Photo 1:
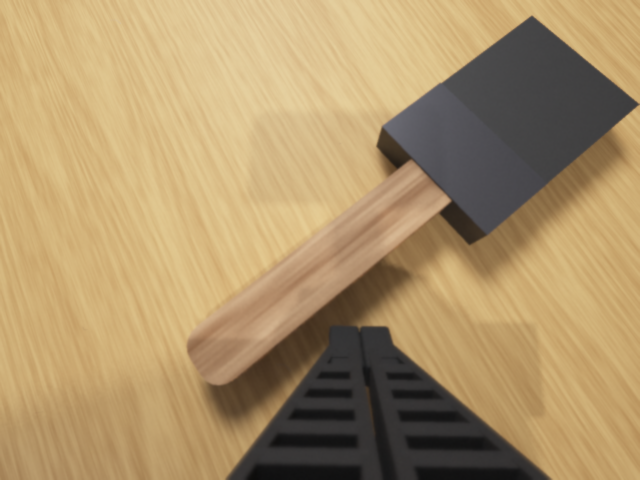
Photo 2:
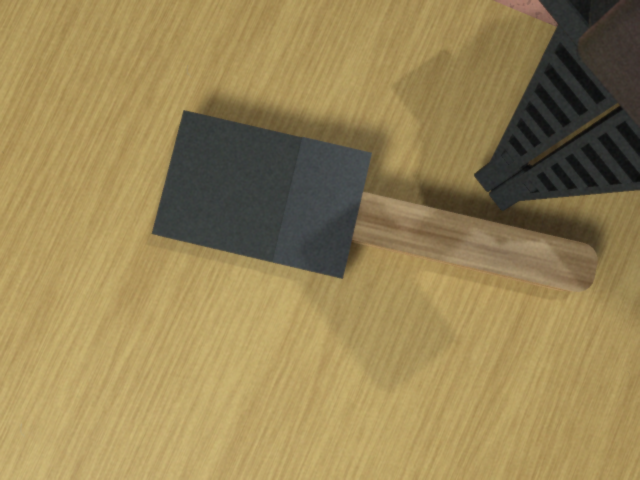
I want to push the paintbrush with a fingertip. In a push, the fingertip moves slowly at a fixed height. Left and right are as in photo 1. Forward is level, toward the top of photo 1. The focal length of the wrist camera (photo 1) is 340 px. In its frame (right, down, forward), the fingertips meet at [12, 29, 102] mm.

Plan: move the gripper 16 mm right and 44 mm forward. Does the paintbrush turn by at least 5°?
Yes.
